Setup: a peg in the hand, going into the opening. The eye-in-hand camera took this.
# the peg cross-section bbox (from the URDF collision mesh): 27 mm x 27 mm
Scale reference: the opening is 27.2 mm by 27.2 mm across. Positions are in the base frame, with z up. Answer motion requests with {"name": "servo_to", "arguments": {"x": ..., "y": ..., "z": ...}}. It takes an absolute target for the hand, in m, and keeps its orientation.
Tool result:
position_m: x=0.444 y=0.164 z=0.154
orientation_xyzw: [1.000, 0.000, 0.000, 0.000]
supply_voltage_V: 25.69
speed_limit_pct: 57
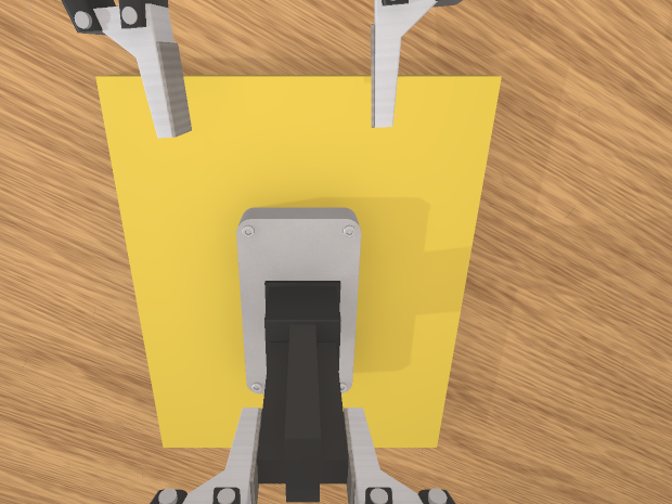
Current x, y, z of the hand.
x=0.444 y=0.164 z=0.154
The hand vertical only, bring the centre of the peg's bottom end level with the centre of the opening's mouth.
{"name": "servo_to", "arguments": {"x": 0.444, "y": 0.164, "z": 0.154}}
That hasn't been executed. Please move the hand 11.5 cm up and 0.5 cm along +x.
{"name": "servo_to", "arguments": {"x": 0.449, "y": 0.164, "z": 0.269}}
